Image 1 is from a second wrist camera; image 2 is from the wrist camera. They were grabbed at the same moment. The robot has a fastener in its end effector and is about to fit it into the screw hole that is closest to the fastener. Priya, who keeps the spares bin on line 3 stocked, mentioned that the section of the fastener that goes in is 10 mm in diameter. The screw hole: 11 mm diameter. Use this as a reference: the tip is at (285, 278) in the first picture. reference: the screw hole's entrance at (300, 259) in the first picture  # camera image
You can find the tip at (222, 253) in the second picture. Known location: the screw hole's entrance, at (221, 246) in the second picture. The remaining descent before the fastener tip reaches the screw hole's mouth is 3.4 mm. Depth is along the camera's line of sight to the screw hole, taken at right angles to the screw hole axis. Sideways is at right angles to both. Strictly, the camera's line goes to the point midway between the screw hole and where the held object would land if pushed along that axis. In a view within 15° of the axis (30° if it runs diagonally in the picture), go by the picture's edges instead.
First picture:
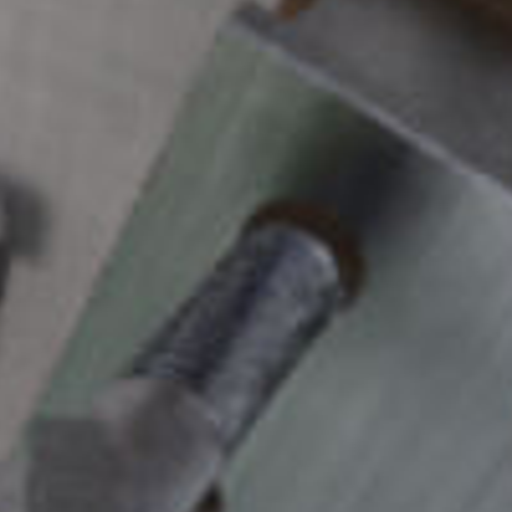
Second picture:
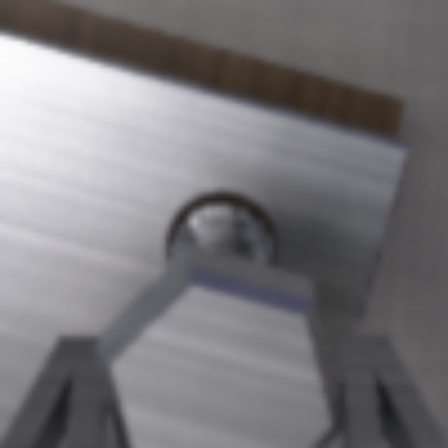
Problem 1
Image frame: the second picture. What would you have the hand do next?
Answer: It's lined up and straight, so guide it straight in.
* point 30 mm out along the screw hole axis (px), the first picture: (140, 456)
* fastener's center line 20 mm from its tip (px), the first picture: (181, 408)
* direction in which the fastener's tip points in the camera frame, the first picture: [0.46, -0.45, 0.76]
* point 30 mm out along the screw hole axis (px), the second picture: (222, 318)
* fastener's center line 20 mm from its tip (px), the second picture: (221, 300)
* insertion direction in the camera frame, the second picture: [0.00, -0.10, 0.99]
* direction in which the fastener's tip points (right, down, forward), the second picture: [0.00, -0.10, 0.99]
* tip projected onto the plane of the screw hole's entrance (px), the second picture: (222, 246)
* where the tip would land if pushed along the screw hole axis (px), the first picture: (301, 258)
